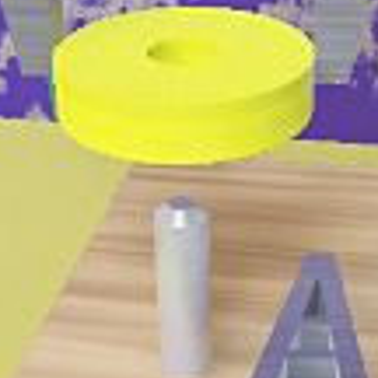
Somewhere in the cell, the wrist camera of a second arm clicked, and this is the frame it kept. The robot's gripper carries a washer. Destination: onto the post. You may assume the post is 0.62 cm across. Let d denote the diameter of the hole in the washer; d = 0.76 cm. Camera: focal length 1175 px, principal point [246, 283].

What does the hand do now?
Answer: Shift the washer 0.9 mm left and 1.1 mm farther from the camera. Then slide it straight on.
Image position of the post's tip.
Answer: [181, 203]
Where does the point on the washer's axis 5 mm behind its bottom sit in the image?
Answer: [184, 65]
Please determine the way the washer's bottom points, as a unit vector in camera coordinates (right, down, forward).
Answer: [0.01, 0.84, 0.54]
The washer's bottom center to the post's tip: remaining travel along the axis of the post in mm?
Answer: 11.9 mm
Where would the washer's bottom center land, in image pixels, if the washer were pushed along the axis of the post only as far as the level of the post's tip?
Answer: [188, 207]
